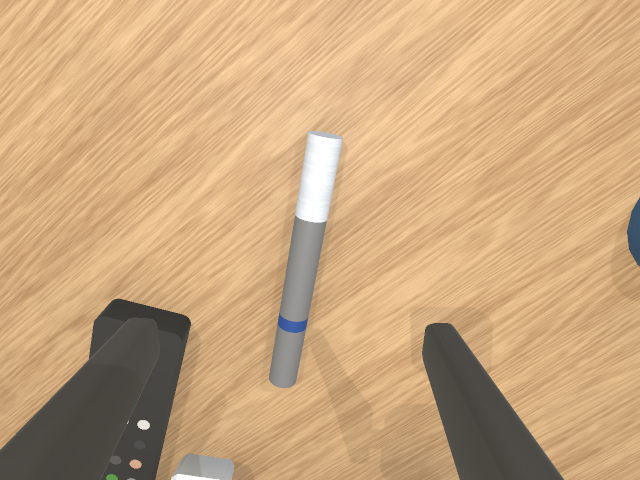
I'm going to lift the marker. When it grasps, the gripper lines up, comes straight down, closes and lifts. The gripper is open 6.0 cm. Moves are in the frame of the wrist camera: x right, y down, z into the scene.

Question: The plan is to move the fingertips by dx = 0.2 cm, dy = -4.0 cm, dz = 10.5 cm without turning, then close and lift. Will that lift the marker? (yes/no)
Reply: no
